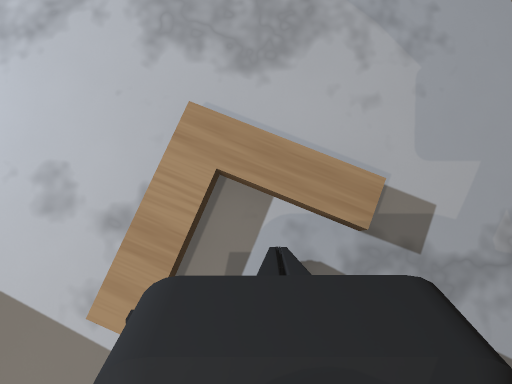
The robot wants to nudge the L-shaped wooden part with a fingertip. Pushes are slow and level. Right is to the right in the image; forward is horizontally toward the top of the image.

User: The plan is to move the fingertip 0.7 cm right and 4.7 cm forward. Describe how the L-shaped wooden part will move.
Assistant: It slides, and turns counterclockwise by about 20° (seen from above).

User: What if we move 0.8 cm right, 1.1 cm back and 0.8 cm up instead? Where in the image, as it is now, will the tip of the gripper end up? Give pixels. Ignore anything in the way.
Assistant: (298, 283)

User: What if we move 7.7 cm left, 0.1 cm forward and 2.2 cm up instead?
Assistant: (93, 256)
